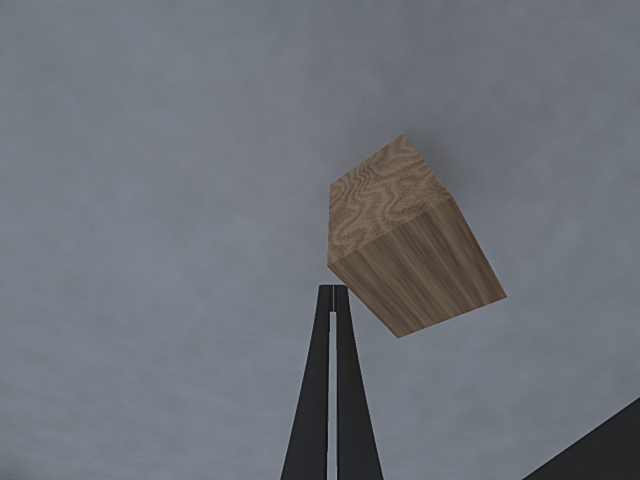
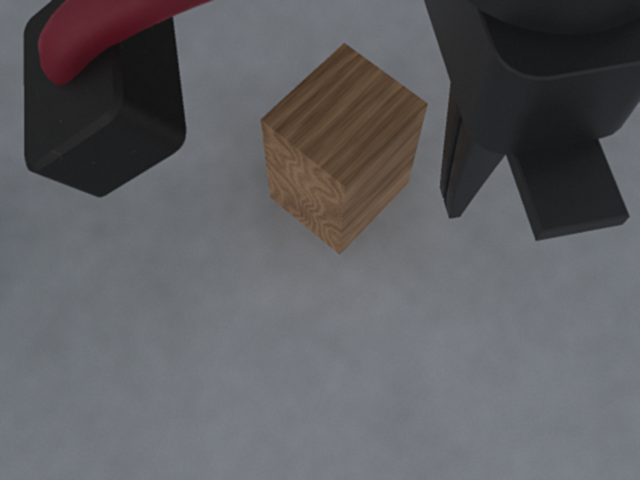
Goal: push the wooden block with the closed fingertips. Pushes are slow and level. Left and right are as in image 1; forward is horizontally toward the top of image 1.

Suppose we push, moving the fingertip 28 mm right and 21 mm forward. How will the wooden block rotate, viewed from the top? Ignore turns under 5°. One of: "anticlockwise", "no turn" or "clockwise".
anticlockwise

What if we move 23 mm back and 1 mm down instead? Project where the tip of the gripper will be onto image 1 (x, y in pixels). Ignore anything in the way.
[332, 313]
